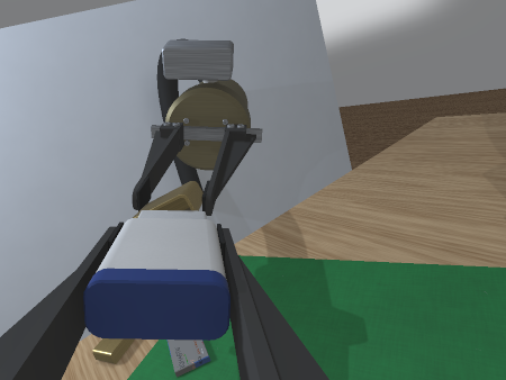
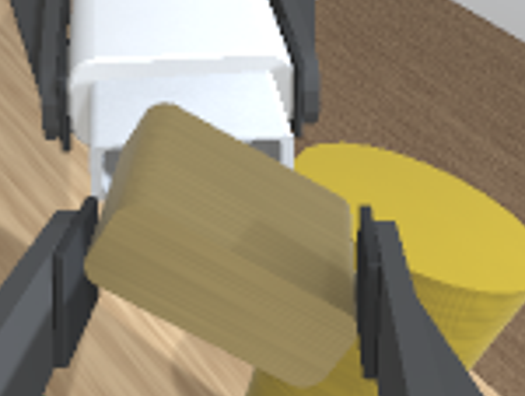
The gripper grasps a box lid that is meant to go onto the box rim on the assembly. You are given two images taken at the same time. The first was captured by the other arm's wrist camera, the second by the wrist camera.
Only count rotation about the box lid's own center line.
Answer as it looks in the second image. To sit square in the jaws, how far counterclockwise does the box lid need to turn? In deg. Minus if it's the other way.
31
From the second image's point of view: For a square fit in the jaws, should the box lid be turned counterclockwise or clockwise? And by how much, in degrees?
counterclockwise, 31°
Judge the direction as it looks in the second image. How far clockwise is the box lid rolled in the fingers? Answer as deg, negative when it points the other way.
31
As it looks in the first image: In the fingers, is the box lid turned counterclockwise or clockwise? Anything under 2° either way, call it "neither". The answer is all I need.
counterclockwise
